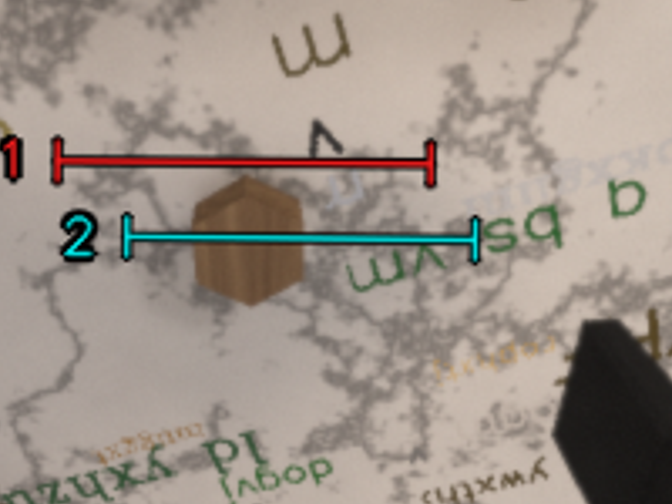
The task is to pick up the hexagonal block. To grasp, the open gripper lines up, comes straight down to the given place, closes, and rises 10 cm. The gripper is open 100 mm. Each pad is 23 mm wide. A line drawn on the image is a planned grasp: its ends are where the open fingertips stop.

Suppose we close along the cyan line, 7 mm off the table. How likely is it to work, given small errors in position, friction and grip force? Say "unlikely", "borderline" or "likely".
likely
